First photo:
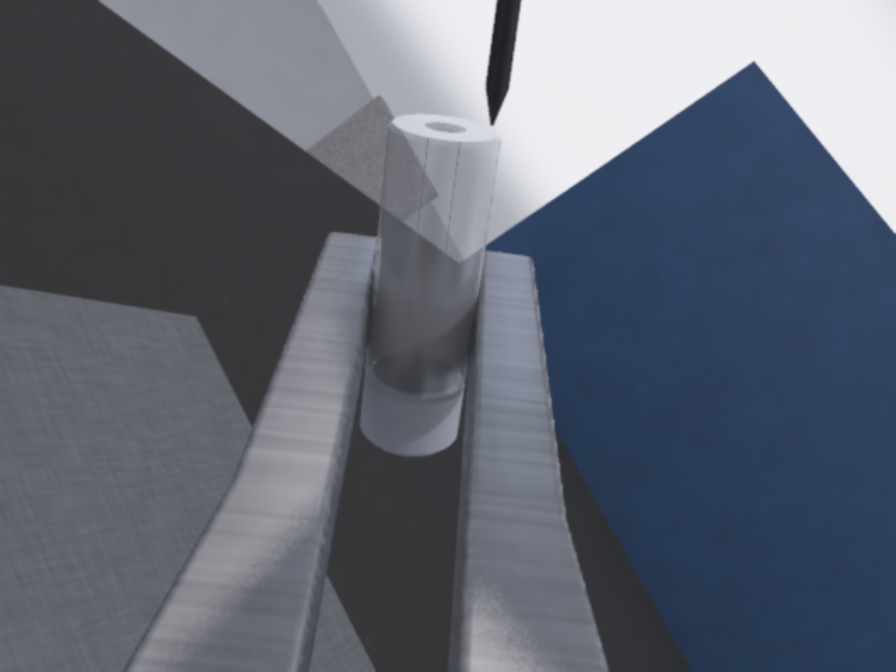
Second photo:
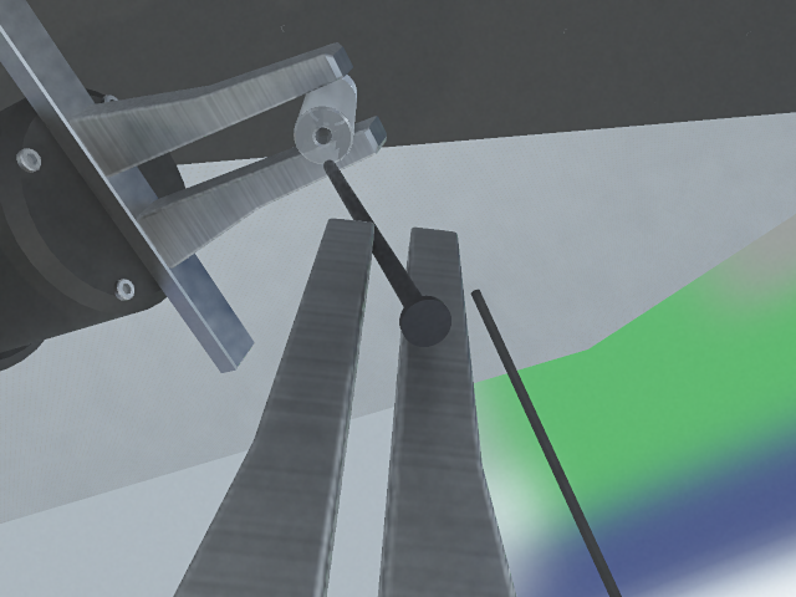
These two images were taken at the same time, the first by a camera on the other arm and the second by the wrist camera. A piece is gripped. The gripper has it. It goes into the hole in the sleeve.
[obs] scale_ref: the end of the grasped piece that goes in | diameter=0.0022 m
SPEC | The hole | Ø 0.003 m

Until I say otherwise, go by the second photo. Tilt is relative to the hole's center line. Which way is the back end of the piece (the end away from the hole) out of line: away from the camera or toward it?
Toward it
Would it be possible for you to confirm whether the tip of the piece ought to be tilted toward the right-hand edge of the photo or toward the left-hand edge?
It ought to be tilted toward the right-hand edge.
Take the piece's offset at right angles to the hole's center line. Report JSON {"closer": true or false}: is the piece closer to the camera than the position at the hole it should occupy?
{"closer": false}
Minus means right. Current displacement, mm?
-1.5 mm
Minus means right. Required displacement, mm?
1.5 mm
